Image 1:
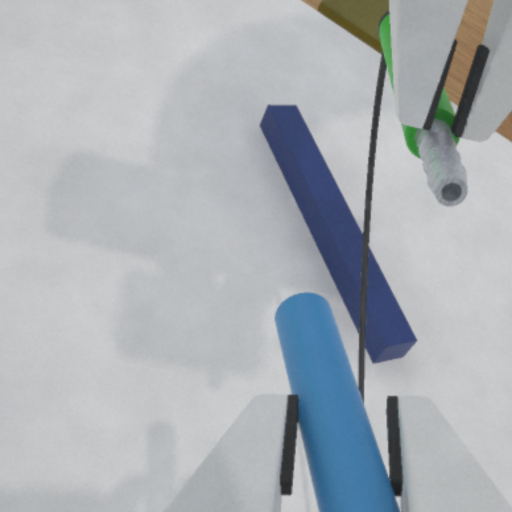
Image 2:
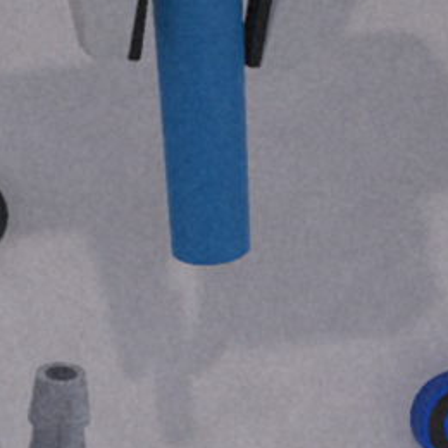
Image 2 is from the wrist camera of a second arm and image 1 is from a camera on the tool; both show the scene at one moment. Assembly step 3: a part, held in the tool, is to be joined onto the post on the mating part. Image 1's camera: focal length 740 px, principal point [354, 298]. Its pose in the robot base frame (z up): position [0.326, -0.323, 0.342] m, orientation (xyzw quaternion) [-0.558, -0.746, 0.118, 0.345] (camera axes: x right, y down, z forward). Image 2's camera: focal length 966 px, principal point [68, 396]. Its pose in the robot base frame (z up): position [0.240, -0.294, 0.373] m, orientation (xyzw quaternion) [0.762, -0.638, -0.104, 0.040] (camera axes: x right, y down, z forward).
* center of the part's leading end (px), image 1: [303, 315]
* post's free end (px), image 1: [451, 192]
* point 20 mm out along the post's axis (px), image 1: [469, 247]
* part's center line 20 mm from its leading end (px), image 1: [321, 381]
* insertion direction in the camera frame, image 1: [-0.05, -0.59, 0.81]
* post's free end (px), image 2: [61, 373]
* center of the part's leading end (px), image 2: [210, 250]
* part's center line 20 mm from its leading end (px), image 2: [203, 115]
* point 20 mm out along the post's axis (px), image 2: [69, 215]
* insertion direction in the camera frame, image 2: [-0.05, 0.88, 0.47]
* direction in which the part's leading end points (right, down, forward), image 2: [0.13, 0.86, 0.50]
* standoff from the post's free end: 5.9 mm
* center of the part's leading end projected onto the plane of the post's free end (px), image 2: [206, 287]
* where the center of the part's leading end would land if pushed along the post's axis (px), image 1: [303, 298]
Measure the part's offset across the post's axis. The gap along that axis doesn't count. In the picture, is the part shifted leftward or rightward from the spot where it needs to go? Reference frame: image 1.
It's shifted leftward.
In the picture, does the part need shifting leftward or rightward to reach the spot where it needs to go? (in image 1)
It needs shifting rightward.
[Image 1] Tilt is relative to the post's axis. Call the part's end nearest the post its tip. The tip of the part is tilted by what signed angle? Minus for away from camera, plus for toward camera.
+2°
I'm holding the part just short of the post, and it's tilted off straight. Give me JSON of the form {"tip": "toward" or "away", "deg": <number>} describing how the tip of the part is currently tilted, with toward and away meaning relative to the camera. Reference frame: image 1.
{"tip": "toward", "deg": 2}
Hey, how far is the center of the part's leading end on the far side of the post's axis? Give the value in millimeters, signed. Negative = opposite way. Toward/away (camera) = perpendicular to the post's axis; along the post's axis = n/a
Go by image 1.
20.1
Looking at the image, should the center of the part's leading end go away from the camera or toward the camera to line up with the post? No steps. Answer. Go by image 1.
toward
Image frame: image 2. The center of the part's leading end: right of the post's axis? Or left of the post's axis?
right
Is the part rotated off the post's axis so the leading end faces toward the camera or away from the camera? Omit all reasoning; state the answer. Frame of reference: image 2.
away
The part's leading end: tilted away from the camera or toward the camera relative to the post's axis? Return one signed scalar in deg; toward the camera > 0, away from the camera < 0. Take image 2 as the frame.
-3
